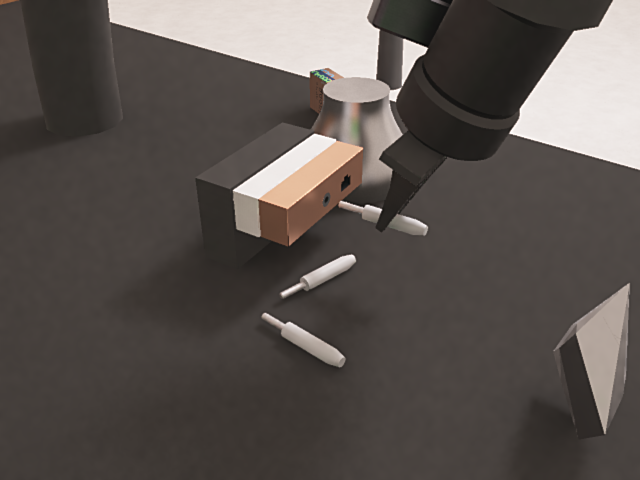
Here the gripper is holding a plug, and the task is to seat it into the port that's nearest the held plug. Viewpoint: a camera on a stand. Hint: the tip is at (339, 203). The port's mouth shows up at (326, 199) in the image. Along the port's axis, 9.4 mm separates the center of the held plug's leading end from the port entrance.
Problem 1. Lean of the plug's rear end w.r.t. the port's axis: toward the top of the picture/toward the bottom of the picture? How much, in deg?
0°
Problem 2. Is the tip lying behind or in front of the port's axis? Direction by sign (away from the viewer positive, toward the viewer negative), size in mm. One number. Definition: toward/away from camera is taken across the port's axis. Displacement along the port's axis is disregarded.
-0.1
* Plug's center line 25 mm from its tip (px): (375, 215)
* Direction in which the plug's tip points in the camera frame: [-0.85, -0.29, 0.44]
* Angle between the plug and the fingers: 66°
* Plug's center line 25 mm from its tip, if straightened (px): (375, 215)
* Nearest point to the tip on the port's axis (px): (339, 203)
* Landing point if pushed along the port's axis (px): (326, 199)
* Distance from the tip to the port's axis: 0.1 mm
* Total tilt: 0°
